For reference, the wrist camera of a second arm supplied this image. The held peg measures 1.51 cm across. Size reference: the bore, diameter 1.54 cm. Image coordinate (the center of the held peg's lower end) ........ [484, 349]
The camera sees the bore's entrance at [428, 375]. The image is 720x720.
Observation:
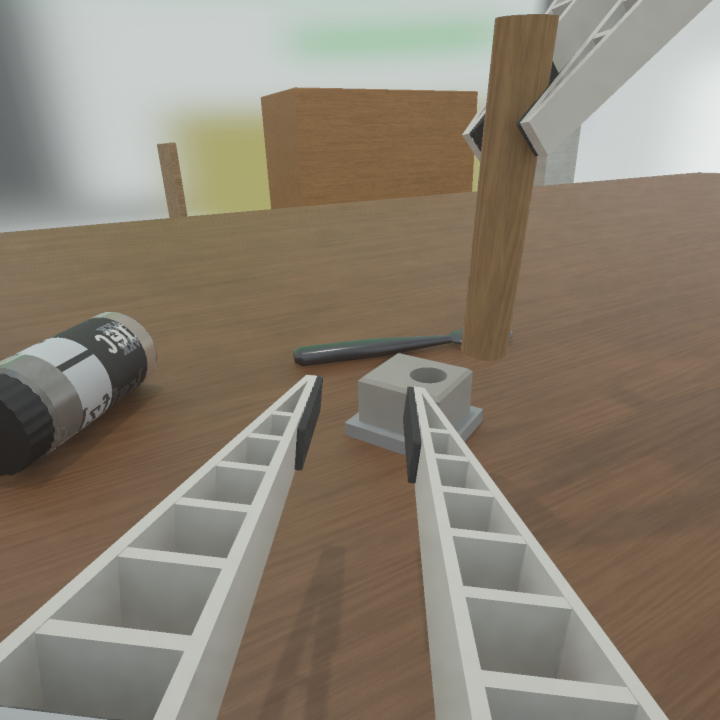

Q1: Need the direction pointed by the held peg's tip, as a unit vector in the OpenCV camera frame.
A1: [0.01, 0.87, 0.49]

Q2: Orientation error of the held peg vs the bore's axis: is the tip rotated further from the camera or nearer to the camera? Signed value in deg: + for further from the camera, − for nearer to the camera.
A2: 5.5

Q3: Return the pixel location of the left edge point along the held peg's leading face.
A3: [461, 347]

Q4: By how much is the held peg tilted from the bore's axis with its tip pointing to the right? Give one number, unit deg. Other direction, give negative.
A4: -2.2

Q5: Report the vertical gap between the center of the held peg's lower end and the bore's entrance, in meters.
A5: 0.024

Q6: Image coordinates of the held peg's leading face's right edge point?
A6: [507, 351]

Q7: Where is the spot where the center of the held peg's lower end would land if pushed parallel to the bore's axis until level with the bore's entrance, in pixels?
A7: [479, 413]

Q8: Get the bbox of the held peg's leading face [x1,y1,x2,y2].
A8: [461, 339, 507, 360]

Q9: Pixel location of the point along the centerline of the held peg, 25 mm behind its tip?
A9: [493, 278]

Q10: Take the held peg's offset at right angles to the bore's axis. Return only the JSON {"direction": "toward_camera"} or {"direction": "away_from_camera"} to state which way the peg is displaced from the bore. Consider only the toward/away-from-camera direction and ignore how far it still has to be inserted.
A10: {"direction": "toward_camera"}

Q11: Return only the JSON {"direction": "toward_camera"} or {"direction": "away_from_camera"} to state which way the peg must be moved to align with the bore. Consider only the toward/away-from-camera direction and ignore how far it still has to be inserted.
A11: {"direction": "away_from_camera"}

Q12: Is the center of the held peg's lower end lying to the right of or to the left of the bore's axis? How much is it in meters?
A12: 0.020 m right

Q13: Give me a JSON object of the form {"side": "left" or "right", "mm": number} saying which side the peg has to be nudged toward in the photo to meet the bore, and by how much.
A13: {"side": "left", "mm": 20}
